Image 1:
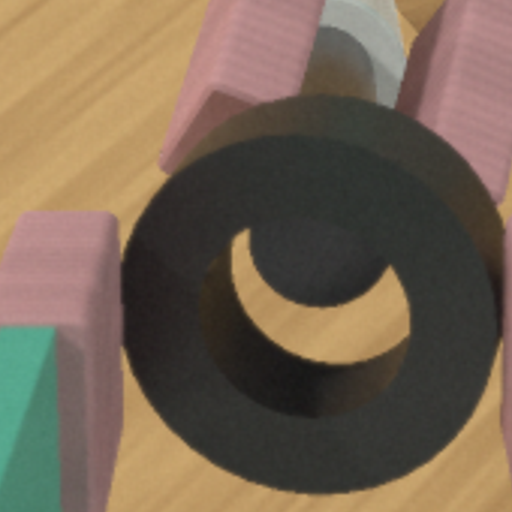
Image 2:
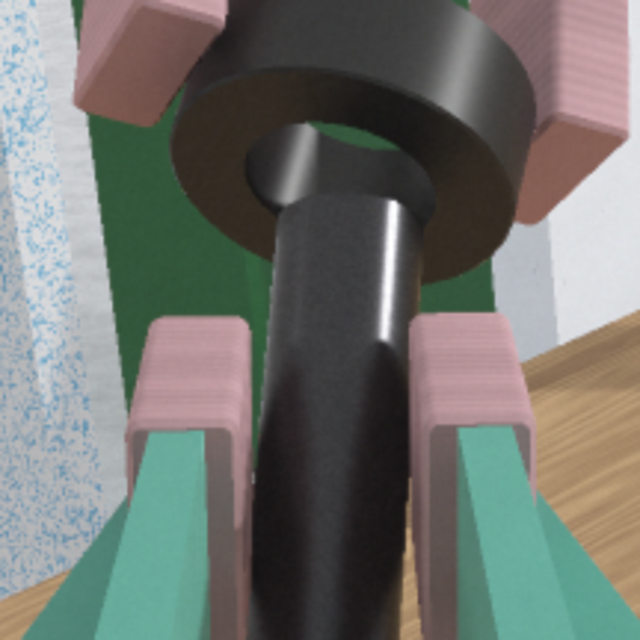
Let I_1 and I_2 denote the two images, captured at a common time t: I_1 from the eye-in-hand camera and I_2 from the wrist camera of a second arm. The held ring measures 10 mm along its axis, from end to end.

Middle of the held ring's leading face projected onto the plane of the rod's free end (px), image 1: x=330, y=254
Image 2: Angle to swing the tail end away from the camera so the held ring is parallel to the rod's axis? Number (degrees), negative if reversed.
-9
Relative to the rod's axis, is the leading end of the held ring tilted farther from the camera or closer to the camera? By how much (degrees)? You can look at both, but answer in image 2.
Closer, 9°
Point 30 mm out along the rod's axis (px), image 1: x=323, y=357
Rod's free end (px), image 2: x=351, y=226
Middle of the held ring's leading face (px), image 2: x=339, y=186
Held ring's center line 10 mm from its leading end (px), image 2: x=365, y=92
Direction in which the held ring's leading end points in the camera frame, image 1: [0.18, -0.31, 0.93]
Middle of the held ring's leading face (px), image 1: x=330, y=268
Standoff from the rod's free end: 4.1 mm
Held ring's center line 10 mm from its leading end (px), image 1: x=304, y=317
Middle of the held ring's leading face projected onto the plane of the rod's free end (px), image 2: x=336, y=231
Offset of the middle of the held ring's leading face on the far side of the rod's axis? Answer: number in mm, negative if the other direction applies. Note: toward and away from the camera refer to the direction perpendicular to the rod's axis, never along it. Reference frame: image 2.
1.0
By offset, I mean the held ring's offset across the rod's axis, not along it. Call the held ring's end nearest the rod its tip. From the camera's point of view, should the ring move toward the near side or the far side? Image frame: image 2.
Toward the near side.
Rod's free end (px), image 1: x=321, y=237
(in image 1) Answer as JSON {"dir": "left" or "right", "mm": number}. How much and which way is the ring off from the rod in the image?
{"dir": "right", "mm": 0.7}
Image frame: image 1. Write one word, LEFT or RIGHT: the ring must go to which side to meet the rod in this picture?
LEFT
